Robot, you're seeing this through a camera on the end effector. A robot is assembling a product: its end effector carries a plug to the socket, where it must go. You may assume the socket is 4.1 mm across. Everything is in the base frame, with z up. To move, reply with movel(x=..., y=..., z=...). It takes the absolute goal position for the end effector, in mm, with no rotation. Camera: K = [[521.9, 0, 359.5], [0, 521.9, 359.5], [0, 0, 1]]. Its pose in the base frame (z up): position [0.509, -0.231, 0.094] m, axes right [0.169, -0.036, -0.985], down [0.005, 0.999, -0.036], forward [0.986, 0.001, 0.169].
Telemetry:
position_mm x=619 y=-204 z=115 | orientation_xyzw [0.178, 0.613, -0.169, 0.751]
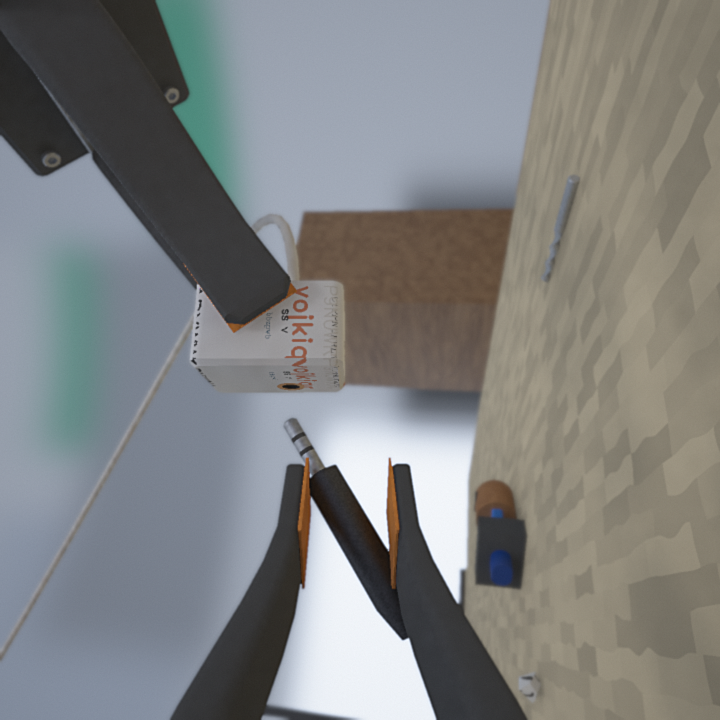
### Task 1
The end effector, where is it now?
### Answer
x=619 y=-204 z=115
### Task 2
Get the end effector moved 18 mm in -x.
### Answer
movel(x=601, y=-204, z=115)
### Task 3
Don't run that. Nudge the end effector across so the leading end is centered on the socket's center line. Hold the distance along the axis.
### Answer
movel(x=620, y=-204, z=115)
